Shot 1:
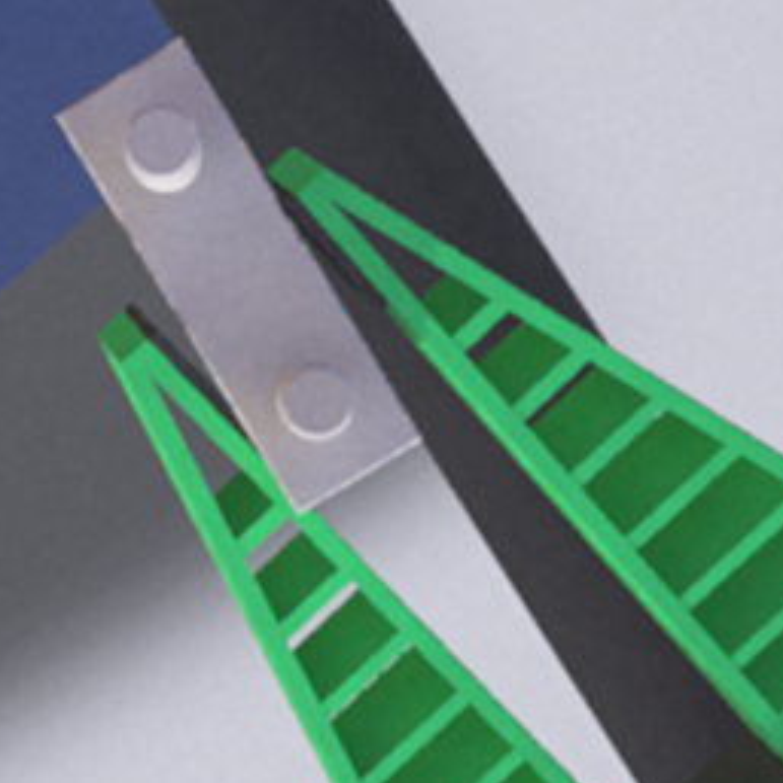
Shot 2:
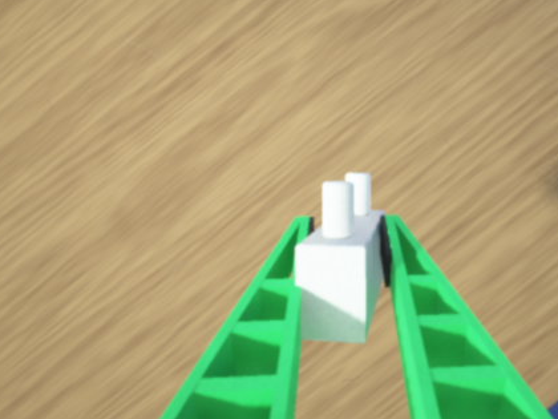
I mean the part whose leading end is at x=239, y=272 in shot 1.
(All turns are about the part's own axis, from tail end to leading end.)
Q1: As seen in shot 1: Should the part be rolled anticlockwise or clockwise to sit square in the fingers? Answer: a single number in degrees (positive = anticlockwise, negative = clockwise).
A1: 12.0
